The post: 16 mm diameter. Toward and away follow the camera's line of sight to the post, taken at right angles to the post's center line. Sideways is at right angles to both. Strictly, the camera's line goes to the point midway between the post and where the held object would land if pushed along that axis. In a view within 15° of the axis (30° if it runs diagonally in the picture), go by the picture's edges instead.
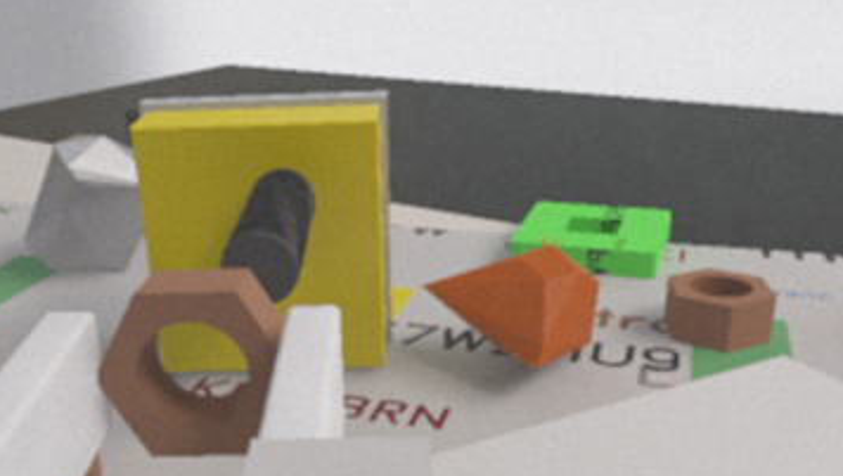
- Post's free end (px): (259, 270)
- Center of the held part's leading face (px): (208, 347)
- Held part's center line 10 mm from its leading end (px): (197, 368)
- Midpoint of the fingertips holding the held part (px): (197, 367)
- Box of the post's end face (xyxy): [222, 235, 296, 304]
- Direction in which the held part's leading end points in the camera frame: [0.03, -0.33, 0.94]
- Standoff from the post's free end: 36.2 mm
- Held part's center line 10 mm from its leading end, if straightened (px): (197, 374)
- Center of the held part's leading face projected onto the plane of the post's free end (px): (239, 269)
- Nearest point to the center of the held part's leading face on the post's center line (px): (233, 348)
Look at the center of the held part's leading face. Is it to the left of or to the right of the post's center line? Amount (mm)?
Left, 3.7 mm
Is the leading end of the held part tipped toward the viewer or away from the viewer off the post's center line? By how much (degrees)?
Away, 5 degrees
